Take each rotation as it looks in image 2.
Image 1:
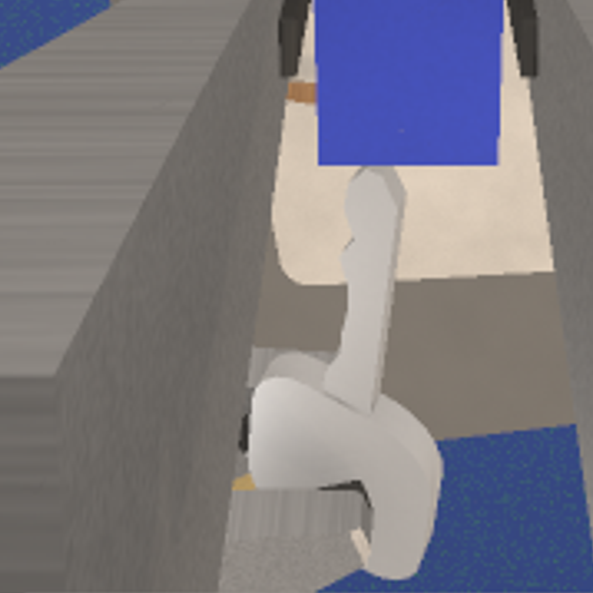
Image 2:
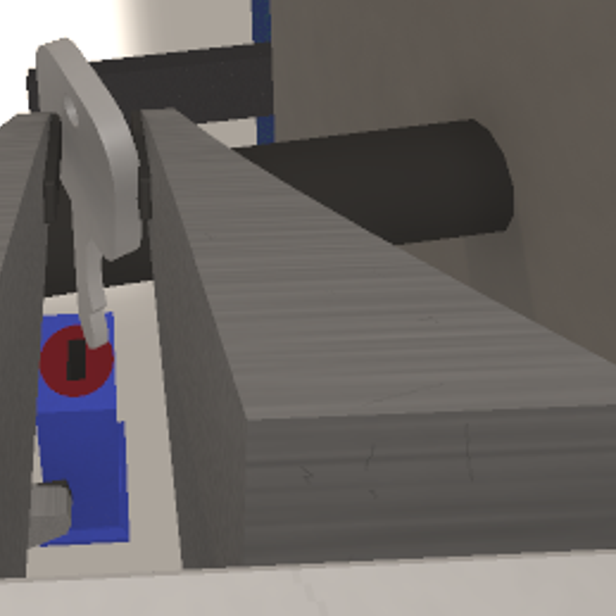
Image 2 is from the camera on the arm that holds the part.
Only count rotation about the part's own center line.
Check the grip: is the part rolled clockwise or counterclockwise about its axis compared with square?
counterclockwise

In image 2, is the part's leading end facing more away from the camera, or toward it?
away
